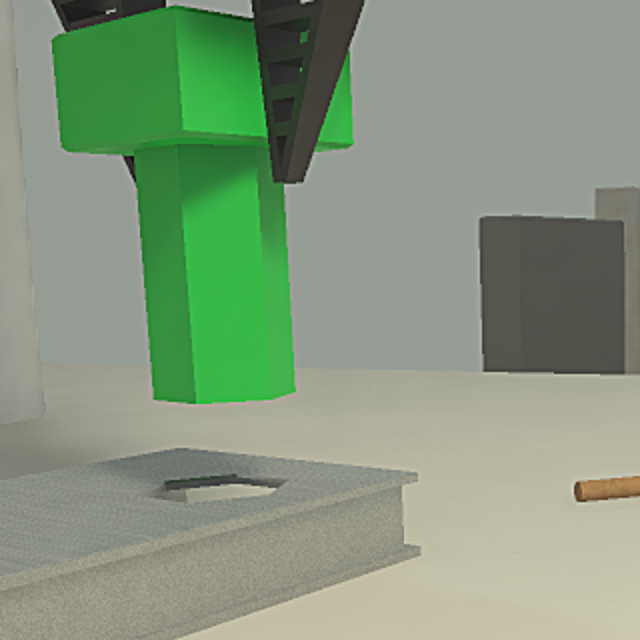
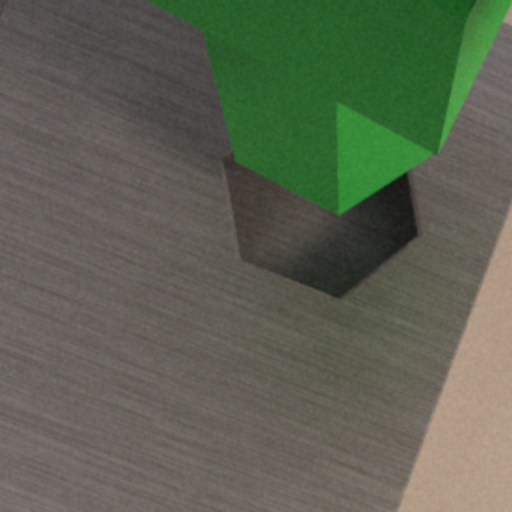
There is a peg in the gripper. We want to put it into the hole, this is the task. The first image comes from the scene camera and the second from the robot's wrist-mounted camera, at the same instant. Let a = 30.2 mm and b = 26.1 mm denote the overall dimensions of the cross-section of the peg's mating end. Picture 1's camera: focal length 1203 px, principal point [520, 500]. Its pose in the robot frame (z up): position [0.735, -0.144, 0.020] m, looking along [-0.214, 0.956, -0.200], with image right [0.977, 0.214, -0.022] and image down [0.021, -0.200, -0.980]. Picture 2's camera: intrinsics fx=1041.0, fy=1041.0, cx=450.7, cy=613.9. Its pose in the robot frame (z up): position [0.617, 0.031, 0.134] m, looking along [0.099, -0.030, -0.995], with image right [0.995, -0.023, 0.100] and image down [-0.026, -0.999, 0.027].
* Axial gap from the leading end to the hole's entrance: 19.2 mm
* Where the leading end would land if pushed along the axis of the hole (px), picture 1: [232, 483]
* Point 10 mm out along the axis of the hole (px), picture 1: [210, 441]
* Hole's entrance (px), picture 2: [321, 193]

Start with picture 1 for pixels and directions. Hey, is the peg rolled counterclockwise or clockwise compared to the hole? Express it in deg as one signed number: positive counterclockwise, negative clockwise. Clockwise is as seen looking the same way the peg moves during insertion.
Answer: -5.4

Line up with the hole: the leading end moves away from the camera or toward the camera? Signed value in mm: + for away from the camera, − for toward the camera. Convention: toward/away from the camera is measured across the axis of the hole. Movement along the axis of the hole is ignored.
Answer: -3.7

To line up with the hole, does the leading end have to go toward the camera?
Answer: Yes
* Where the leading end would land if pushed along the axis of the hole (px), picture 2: [332, 160]
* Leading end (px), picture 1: [226, 396]

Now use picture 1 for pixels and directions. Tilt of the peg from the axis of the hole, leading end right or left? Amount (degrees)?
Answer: 0.2 deg left
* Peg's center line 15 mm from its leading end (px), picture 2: [328, 43]
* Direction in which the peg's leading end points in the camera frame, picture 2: [-0.10, -0.02, 0.99]
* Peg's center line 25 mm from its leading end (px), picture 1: [218, 278]
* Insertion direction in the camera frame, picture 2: [-0.10, -0.03, 0.99]
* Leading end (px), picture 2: [330, 101]
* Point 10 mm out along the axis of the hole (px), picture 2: [319, 167]
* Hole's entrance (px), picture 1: [214, 487]
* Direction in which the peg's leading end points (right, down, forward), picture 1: [0.02, 0.98, 0.20]

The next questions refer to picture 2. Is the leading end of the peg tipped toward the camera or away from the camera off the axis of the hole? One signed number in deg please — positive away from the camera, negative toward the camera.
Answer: -0.3
